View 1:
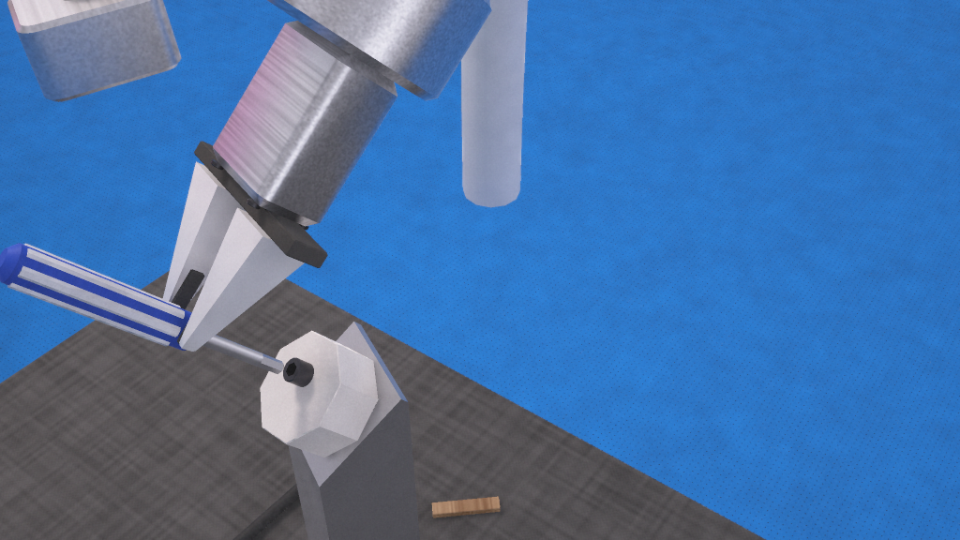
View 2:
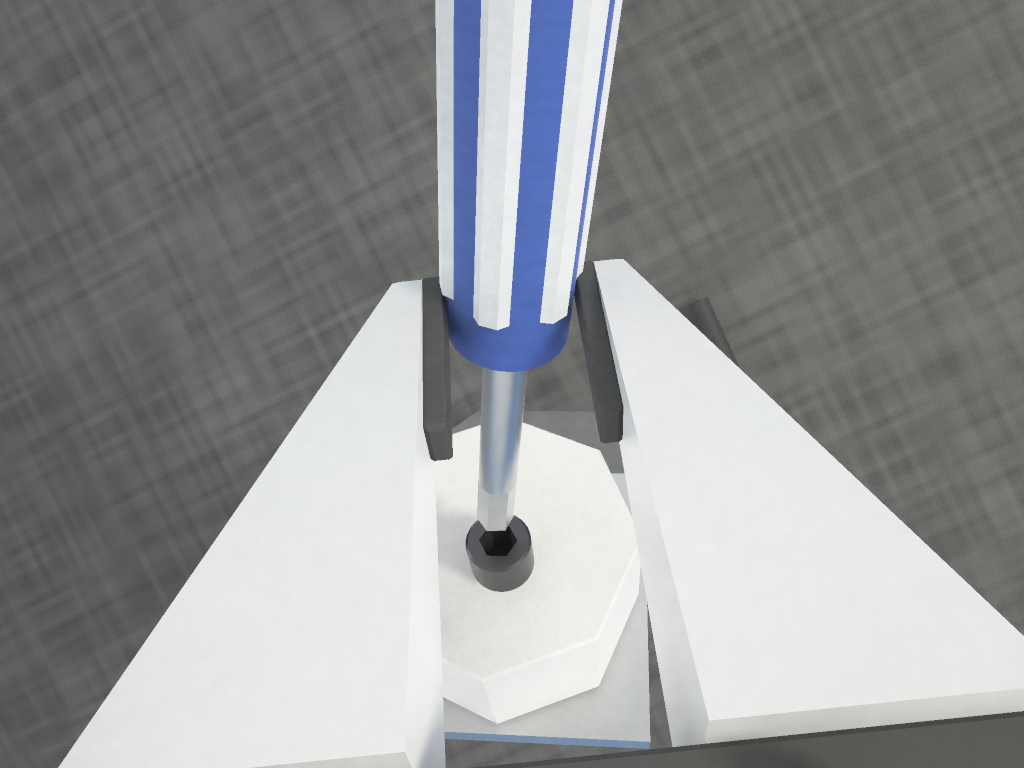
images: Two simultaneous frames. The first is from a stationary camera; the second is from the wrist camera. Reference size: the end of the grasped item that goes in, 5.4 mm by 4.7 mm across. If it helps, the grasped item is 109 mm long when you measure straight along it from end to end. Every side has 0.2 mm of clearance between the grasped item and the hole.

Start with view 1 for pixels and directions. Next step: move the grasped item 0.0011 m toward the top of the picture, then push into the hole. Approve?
Not yet. Tilt the grasped item's rear end 9 degrees to the near side, pivoting on its tip. Twist it 9 degrees clockwise, as seen from its rear end. Then make that move, and slide it straight in.
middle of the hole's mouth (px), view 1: (291, 369)
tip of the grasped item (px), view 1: (280, 368)
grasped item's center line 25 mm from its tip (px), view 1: (225, 346)
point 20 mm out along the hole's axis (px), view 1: (252, 353)
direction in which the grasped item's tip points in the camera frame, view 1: [0.69, 0.38, 0.61]
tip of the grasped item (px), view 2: (495, 518)
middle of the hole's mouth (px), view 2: (498, 540)
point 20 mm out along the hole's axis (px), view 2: (483, 472)
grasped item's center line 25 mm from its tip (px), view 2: (502, 410)
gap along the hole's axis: 0.0047 m
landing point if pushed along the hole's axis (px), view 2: (498, 533)
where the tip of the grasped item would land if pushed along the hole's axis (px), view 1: (289, 371)
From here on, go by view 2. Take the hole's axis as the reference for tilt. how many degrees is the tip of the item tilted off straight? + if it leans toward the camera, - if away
+3°
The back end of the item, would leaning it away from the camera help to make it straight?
No
